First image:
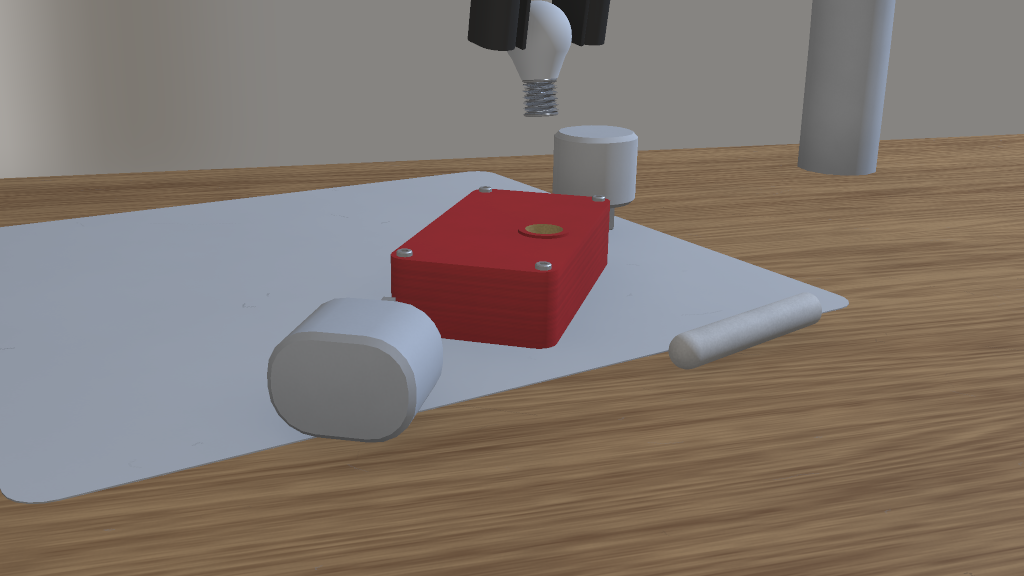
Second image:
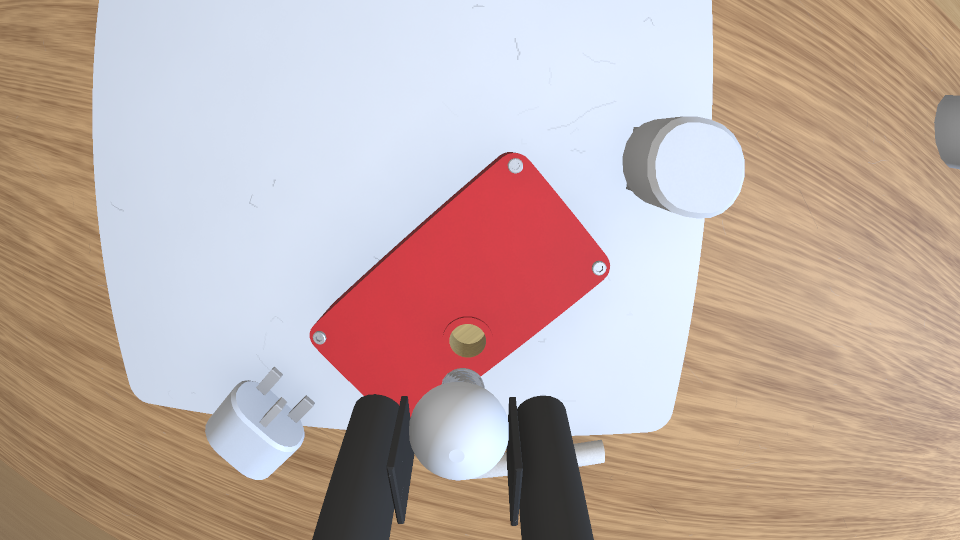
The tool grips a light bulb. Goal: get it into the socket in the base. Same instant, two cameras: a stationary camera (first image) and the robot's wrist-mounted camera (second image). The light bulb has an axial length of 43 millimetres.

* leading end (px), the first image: (541, 115)
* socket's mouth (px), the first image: (544, 228)
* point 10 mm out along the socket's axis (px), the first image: (544, 204)
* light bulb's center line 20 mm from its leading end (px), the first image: (538, 62)
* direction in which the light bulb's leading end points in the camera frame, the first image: [0.05, 0.97, 0.22]
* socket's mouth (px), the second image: (467, 341)
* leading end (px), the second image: (463, 387)
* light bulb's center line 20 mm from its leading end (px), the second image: (460, 414)
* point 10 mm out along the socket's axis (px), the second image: (467, 351)
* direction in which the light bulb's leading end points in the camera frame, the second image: [0.00, -0.15, 0.99]
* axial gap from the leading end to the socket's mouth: 44.6 mm
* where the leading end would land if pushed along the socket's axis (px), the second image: (466, 333)
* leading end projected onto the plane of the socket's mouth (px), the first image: (538, 227)
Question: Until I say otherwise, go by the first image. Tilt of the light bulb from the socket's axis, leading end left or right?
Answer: right
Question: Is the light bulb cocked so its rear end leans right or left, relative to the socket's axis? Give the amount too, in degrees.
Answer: 4 deg left
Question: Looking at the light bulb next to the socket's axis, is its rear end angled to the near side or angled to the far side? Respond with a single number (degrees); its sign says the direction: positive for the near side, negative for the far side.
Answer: -5
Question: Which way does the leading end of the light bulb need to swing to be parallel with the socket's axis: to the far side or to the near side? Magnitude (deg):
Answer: 5 deg to the far side
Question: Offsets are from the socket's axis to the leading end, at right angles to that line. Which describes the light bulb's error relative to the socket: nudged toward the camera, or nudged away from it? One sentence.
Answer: It's nudged away from the camera.
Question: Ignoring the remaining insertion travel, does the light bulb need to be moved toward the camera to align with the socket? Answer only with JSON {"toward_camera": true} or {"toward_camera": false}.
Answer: {"toward_camera": true}
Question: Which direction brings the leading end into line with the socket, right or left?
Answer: right
